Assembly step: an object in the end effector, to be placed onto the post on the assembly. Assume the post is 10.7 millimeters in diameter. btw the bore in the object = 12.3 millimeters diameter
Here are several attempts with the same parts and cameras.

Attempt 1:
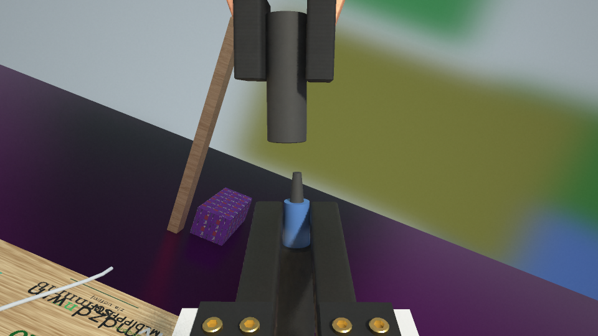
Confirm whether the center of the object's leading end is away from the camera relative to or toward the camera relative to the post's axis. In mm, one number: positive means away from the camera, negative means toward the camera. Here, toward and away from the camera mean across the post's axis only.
1
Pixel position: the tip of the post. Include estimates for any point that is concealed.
[297, 172]
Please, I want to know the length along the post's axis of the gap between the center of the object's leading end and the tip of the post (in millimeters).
12

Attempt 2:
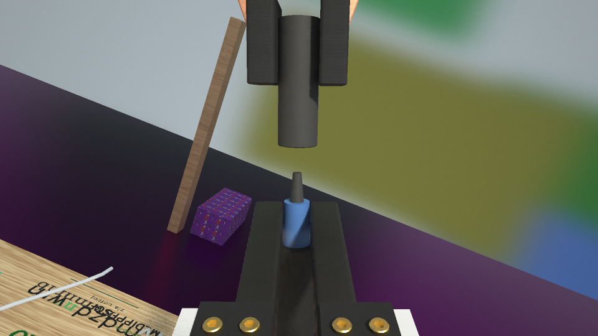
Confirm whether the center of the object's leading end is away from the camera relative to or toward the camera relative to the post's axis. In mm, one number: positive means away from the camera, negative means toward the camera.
0
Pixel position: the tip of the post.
[297, 172]
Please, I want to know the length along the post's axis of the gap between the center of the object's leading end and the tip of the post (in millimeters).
10

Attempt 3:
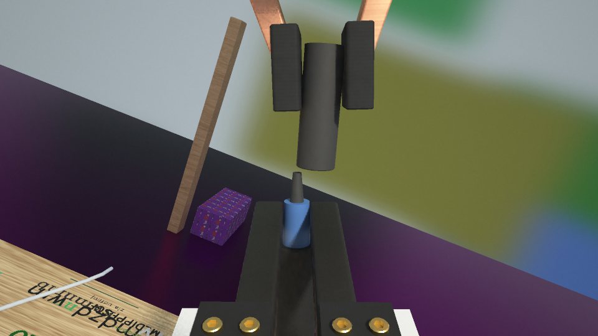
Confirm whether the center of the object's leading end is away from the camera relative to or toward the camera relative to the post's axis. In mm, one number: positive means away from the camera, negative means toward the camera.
2
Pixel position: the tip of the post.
[297, 172]
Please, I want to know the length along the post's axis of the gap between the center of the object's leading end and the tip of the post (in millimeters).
2

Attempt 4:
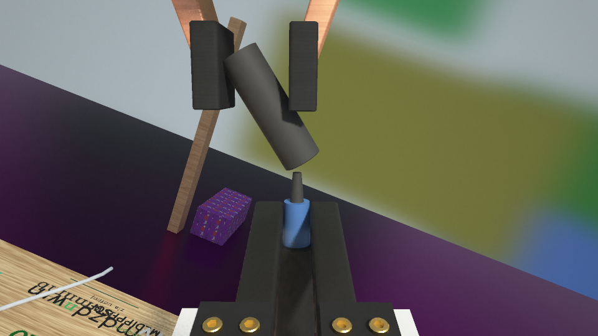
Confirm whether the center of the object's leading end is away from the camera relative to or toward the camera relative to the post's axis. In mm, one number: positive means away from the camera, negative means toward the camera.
0
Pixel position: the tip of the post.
[297, 172]
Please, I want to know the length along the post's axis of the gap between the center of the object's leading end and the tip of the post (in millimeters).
5

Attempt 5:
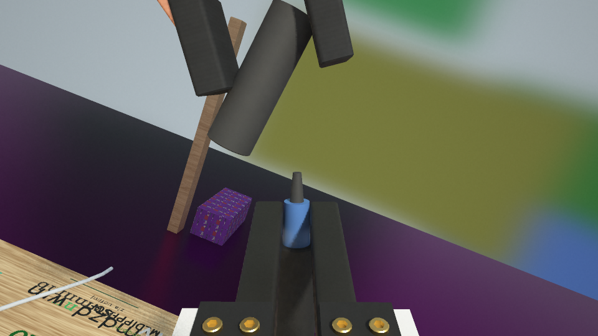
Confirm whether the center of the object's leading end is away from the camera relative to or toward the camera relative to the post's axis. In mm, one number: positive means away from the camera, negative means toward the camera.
-20
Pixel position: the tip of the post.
[297, 172]
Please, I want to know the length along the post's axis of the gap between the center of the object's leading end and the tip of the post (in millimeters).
13

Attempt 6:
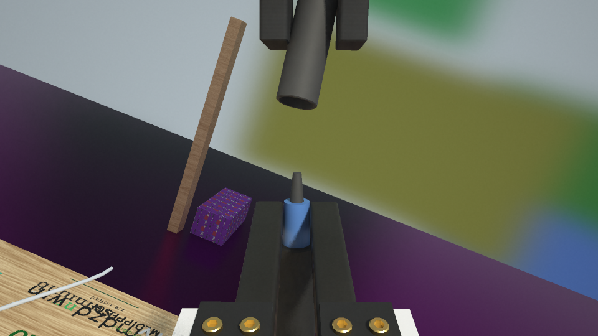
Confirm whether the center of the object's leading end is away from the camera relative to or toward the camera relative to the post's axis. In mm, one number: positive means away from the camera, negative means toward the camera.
-5
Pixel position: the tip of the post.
[297, 172]
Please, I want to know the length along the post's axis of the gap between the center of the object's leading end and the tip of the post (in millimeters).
25

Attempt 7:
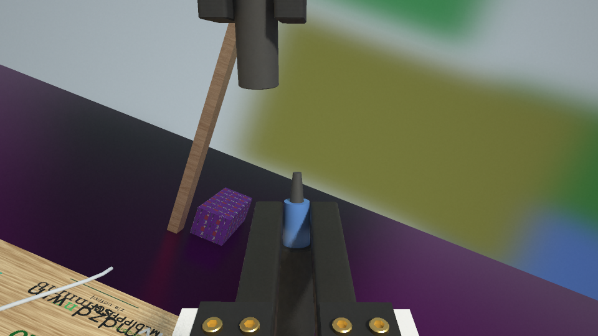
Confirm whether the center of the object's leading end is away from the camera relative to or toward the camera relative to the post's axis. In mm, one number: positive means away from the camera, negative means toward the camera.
2
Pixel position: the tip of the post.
[297, 172]
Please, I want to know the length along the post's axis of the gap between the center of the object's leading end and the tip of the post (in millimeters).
31

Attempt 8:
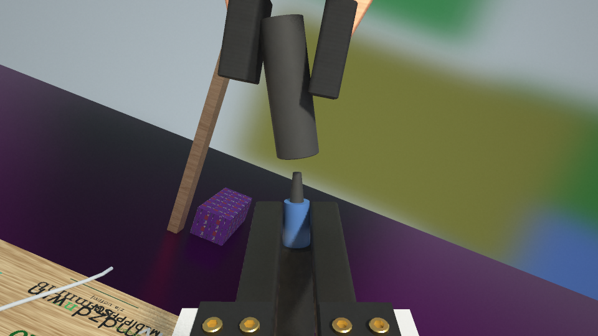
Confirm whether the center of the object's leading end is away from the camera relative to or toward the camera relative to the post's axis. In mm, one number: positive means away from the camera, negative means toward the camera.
-11
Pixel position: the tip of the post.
[297, 172]
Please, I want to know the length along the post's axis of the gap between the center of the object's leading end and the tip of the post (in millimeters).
8
